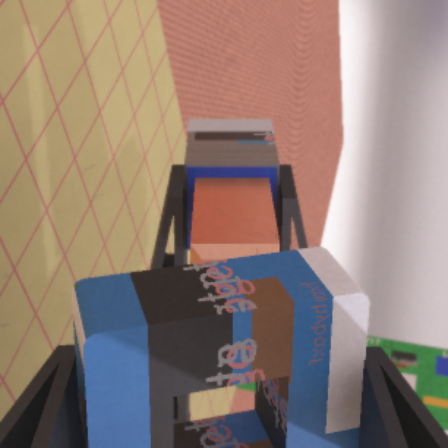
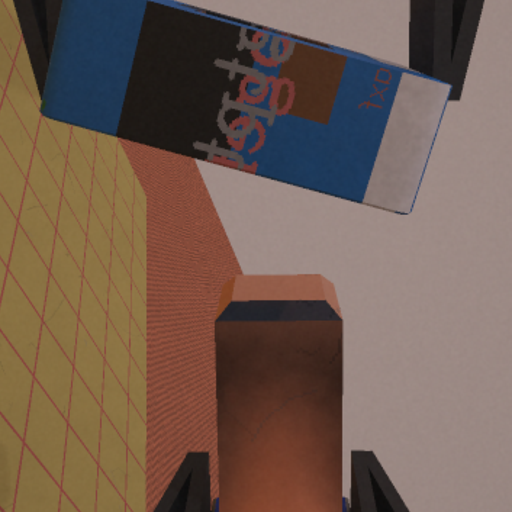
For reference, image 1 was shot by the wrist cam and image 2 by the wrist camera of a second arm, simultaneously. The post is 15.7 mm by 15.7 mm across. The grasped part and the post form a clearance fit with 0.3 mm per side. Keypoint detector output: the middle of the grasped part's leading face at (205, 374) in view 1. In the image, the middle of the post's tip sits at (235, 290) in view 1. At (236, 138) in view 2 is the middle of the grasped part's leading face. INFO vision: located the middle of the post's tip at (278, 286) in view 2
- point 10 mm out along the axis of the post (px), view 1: (236, 320)
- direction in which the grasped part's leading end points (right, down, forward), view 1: [-0.26, -0.30, 0.92]

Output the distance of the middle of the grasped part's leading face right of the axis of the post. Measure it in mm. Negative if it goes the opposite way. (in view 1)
-5.0

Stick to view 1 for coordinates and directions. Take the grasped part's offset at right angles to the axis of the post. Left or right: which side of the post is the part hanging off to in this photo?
left

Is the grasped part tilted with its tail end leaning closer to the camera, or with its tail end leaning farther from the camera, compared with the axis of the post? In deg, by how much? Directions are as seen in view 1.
3 degrees farther

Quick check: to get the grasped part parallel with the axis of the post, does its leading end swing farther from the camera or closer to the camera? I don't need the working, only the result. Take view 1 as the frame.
farther
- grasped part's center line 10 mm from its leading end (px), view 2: (257, 58)

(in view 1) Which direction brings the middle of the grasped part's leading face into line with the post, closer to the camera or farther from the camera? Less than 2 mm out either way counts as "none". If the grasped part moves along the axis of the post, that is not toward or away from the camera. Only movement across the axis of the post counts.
closer

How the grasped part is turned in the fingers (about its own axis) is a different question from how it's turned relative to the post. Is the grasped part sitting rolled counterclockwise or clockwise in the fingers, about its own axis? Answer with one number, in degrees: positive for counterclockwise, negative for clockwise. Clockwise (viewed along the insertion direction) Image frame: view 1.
0
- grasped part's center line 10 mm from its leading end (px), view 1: (224, 418)

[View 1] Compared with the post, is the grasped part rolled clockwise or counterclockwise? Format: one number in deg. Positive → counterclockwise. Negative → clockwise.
0
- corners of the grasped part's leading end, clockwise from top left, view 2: (33, 115), (114, 82), (370, 153), (413, 218)
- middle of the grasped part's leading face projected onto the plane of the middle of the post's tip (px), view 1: (207, 306)

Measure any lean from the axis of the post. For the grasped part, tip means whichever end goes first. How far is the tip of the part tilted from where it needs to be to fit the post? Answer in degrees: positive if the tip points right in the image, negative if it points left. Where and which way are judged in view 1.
-16°
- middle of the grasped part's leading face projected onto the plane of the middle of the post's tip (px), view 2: (239, 294)
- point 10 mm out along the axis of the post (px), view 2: (277, 212)
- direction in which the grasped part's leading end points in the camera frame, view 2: [-0.27, 0.94, 0.22]

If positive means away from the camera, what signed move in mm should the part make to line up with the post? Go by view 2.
+3.1 mm
